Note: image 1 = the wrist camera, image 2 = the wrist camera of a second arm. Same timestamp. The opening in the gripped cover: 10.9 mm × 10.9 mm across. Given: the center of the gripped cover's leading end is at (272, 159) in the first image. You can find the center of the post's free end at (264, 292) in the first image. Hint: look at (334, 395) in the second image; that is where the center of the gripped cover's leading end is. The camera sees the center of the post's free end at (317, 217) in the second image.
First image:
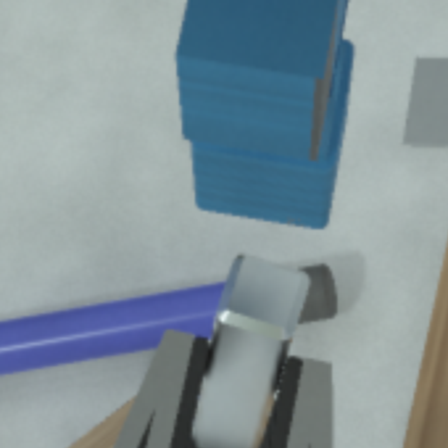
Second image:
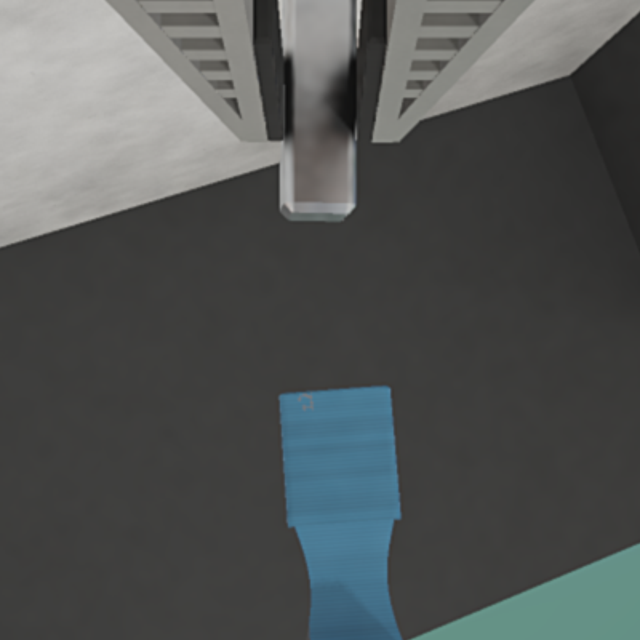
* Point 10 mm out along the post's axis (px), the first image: (272, 259)
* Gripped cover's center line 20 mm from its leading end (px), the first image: (273, 88)
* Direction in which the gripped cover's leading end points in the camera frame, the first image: [-0.04, 0.36, 0.93]
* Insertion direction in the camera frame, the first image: [-0.14, 0.45, 0.88]
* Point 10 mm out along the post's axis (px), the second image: (316, 285)
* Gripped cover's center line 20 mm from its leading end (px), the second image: (345, 532)
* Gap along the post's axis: 25.9 mm
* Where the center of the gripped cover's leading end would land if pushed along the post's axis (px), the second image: (335, 222)
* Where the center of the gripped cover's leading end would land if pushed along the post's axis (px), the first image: (250, 254)
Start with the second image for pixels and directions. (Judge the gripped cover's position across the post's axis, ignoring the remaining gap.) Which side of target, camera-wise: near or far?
Far.
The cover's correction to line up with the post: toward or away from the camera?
Toward
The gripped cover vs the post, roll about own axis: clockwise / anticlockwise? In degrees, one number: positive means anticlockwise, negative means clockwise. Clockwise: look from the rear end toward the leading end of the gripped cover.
7
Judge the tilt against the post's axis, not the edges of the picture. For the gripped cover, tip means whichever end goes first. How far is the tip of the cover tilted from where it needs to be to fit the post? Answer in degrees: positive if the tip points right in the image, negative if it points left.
-5°
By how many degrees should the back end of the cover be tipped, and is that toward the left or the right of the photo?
5°, toward the left.
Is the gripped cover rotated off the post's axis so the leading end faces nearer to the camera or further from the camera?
Further
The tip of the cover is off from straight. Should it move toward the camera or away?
toward
